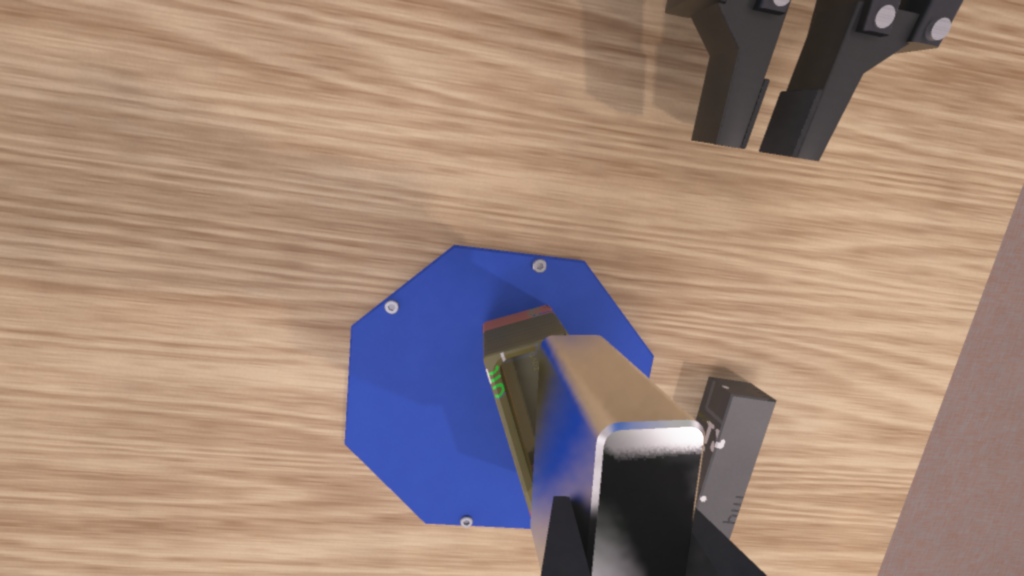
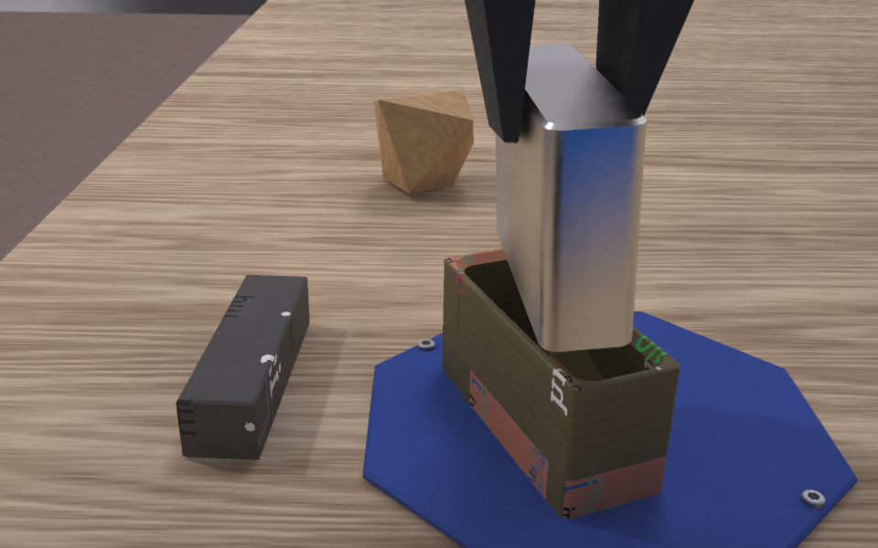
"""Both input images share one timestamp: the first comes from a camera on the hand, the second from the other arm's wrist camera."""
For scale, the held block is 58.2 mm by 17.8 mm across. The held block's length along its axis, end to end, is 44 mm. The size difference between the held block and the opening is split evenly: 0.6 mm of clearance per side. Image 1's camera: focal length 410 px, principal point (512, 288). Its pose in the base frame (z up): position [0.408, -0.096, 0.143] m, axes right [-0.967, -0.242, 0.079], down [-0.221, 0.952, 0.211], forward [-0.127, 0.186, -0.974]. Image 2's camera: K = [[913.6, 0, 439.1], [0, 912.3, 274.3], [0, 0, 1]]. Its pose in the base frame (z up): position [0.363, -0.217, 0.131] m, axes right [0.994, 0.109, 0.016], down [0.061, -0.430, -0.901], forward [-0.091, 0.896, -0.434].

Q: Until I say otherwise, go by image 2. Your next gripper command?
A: Tilt the held block's rear end 3 degrees right, pivoting on its leading end. Turn it 17 degrees counterclockwise, as seen from its rear end. Move the held block 0.0010 m left and 0.0089 m to the far side. Then push it straight in.
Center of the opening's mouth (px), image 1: (553, 445)
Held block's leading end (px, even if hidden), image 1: (566, 437)
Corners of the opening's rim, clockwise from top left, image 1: (496, 364), (561, 346), (604, 517), (546, 534)
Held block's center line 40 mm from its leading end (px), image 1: (627, 564)
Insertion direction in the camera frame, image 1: [-0.08, -0.21, 0.97]
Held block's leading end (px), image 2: (556, 281)
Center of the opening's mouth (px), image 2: (549, 305)
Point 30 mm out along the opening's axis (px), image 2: (559, 180)
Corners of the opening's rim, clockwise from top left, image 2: (459, 260), (526, 249), (661, 360), (581, 378)
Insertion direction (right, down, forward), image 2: [-0.02, 0.90, 0.43]
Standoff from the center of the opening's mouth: 0.0104 m
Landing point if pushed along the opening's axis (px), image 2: (552, 324)
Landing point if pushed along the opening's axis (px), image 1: (559, 417)
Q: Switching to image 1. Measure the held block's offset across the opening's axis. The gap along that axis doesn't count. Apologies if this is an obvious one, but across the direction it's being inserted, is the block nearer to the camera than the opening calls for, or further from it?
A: nearer
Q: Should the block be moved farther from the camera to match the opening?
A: Yes
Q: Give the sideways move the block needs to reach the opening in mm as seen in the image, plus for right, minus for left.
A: -4.2 mm
